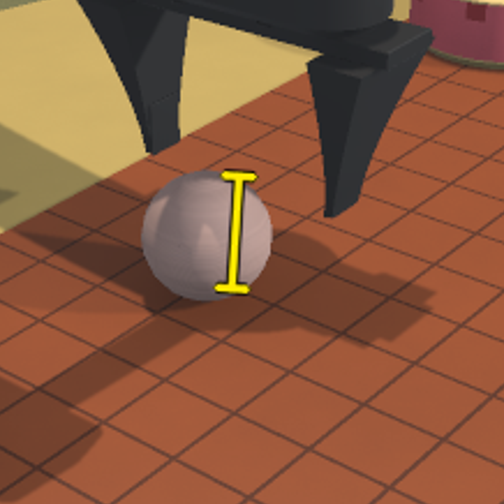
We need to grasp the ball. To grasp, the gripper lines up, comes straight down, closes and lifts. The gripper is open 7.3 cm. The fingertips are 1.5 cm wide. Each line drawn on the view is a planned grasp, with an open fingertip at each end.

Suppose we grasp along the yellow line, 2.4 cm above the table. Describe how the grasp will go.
It's held firmly, and lifts cleanly.
